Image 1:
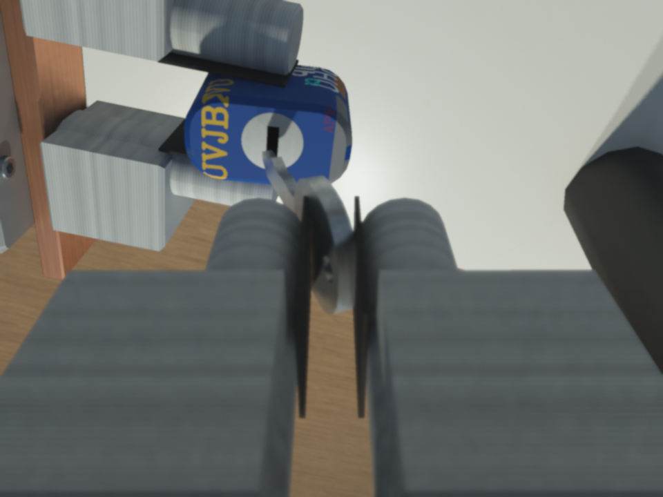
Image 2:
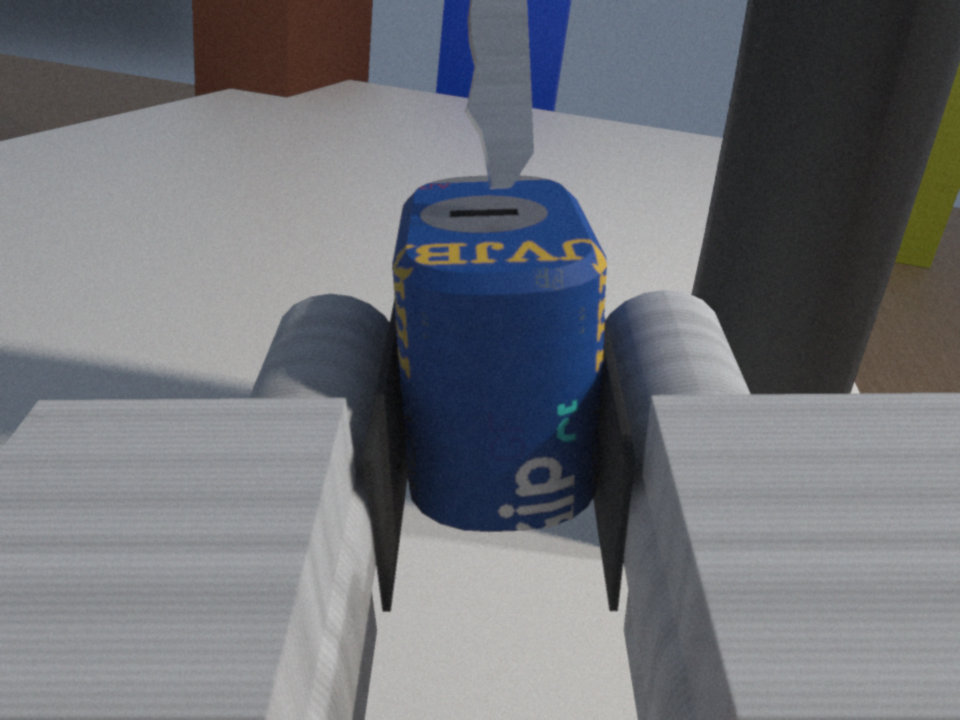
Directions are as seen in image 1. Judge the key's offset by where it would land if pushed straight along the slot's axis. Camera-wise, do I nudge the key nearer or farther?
nearer
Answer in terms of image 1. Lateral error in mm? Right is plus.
-0.6 mm
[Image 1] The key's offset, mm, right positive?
-0.6 mm
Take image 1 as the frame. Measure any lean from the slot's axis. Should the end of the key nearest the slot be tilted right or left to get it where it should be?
right
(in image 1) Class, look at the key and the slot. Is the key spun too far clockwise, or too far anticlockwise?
anticlockwise
